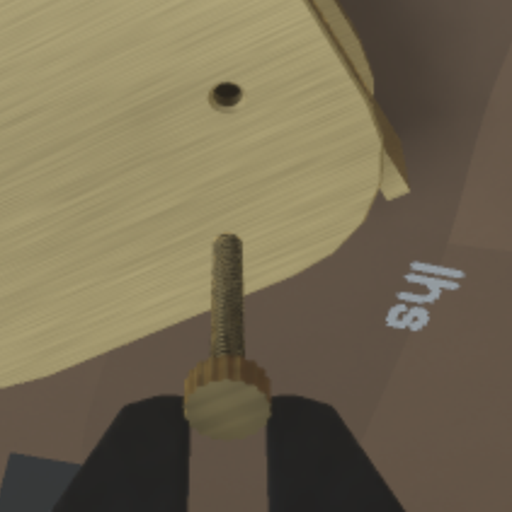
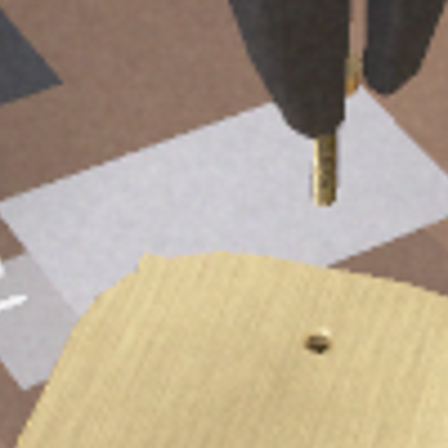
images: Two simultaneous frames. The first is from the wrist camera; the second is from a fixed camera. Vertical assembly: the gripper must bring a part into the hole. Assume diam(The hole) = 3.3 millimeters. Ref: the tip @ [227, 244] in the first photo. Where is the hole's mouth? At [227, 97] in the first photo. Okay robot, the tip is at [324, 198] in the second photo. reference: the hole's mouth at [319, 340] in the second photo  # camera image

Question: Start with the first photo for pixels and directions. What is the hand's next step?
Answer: It's lined up and straight, so push it straight in.
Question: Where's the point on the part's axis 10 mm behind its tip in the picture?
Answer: [227, 322]
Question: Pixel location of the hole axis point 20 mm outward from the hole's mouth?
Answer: [227, 218]
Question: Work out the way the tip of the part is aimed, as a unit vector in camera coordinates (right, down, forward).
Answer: [0.00, -0.47, 0.88]
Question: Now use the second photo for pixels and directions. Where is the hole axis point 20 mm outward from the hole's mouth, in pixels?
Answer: [323, 221]
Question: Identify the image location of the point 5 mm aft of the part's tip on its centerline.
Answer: [325, 165]
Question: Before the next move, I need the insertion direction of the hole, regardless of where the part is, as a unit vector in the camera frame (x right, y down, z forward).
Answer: [-0.06, 0.67, 0.74]
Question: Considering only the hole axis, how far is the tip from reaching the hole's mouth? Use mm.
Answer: 23.6 mm
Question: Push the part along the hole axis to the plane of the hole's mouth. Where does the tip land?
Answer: [319, 340]
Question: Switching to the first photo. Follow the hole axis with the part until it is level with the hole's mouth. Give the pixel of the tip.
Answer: [227, 97]
